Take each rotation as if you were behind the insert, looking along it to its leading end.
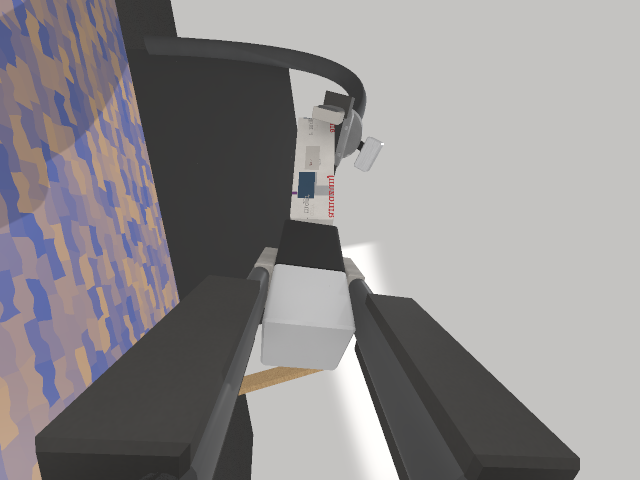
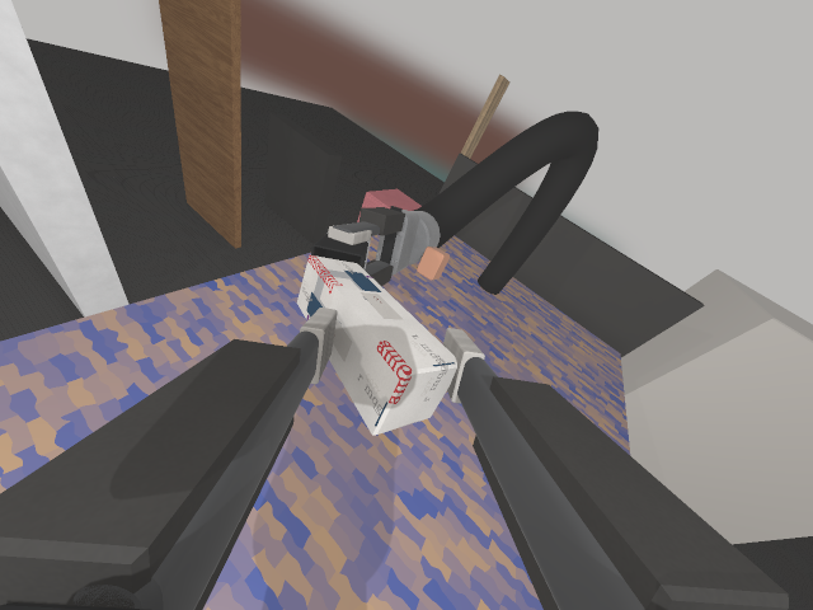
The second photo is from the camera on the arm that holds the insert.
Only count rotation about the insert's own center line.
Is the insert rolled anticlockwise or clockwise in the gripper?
Clockwise
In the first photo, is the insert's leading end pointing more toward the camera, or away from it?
Toward
